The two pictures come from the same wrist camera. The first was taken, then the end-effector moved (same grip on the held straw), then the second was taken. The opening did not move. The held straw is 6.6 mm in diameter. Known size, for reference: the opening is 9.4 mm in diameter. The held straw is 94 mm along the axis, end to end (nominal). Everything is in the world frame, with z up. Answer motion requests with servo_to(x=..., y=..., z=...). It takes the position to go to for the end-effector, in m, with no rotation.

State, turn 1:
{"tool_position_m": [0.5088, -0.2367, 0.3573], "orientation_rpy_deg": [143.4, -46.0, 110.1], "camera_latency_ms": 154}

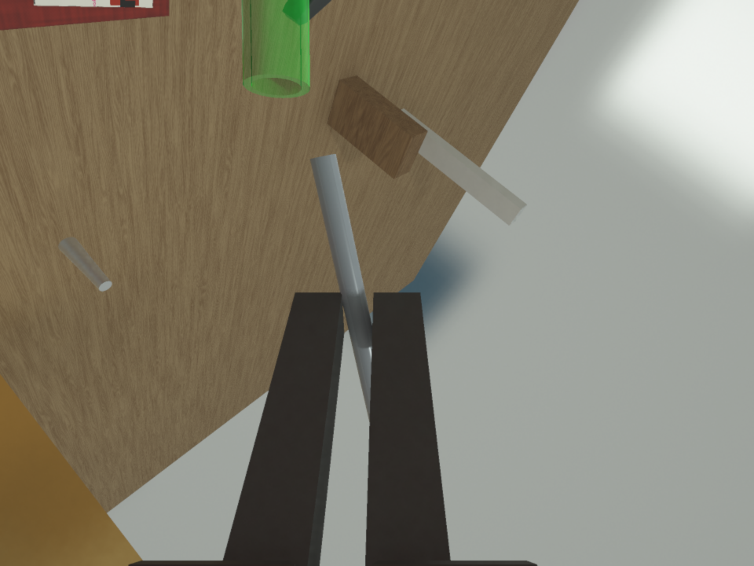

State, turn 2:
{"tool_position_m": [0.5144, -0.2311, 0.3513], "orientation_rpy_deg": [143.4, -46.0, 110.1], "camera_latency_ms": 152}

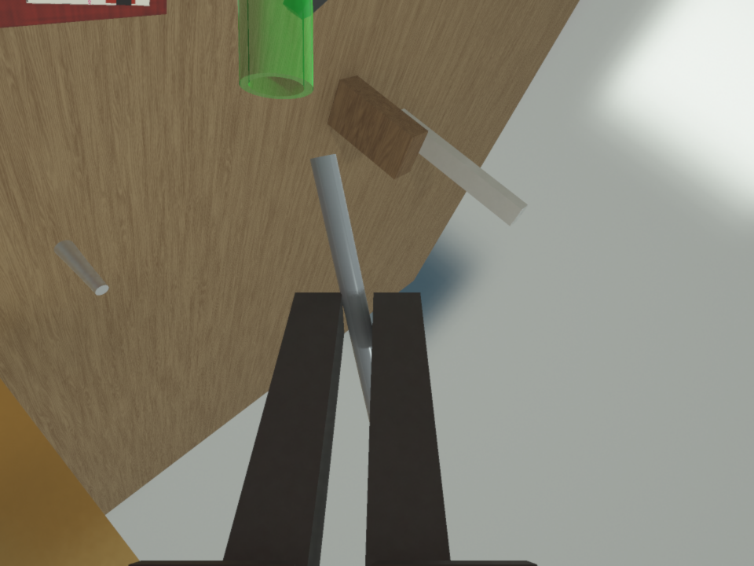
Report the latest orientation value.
[143.4, -46.0, 110.1]
